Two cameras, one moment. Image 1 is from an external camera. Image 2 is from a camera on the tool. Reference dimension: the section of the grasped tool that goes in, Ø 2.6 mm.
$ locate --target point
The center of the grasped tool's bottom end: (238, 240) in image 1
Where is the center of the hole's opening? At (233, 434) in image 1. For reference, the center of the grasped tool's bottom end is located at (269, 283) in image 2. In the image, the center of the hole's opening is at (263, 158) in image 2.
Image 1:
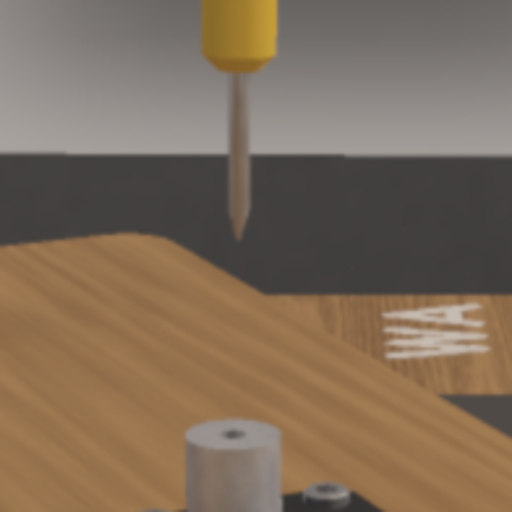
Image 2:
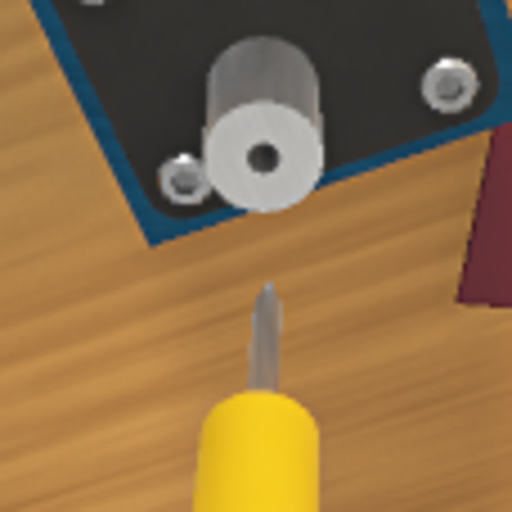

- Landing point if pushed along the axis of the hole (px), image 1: (240, 435)
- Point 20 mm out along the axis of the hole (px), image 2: (265, 260)
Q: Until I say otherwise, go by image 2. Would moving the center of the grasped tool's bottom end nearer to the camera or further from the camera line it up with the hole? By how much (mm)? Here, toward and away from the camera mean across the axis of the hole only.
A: Further, 1 mm
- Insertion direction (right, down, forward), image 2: [-0.01, -0.63, 0.78]
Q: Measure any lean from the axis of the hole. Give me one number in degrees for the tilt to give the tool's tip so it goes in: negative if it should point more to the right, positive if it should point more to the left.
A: +2°
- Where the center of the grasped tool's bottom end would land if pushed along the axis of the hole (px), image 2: (266, 149)
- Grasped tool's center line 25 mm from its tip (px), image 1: (238, 39)
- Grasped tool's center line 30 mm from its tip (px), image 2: (256, 496)
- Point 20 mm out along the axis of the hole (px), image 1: (231, 283)
